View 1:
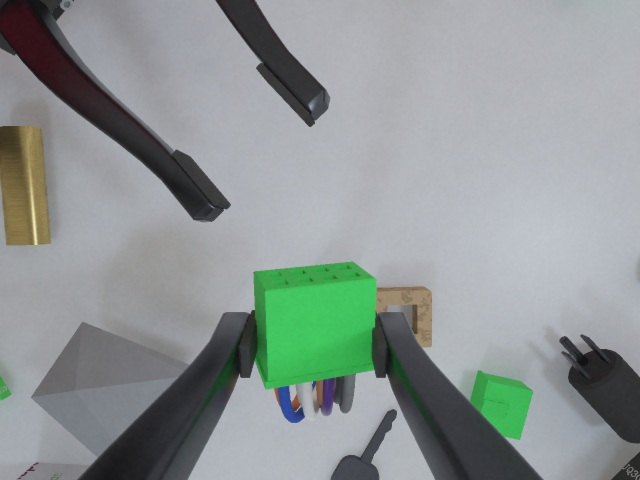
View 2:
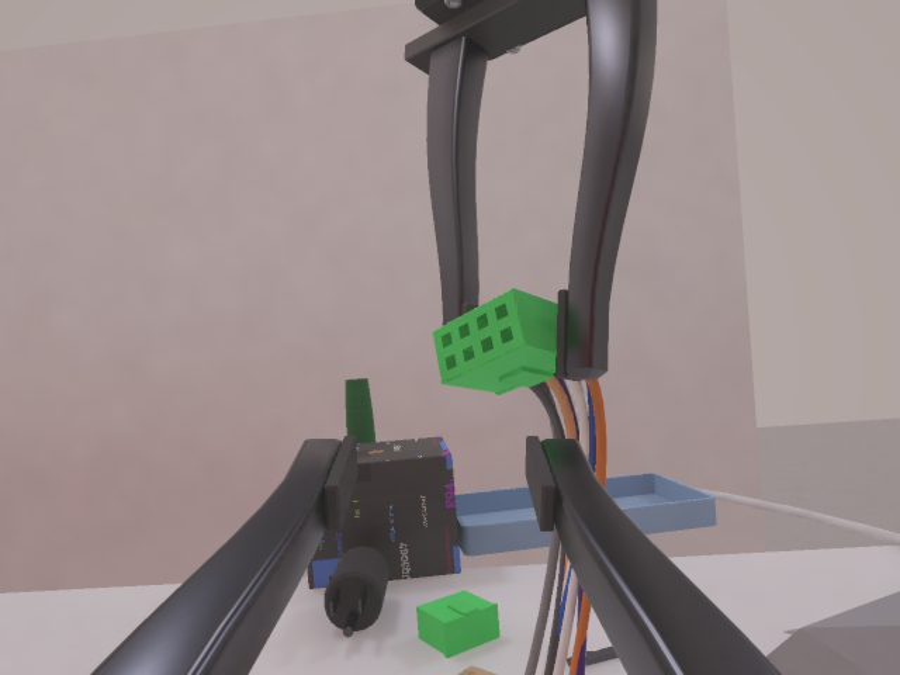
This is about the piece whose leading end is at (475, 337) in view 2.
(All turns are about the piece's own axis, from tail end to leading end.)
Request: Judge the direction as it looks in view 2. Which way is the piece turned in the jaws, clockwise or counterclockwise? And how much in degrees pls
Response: counterclockwise, 18°
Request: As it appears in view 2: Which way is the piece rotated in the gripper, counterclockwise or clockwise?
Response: counterclockwise
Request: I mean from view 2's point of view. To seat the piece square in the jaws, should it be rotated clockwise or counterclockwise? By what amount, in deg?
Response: clockwise, 18°
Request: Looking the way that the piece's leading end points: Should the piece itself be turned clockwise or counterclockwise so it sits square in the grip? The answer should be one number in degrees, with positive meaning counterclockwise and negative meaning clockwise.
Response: 18
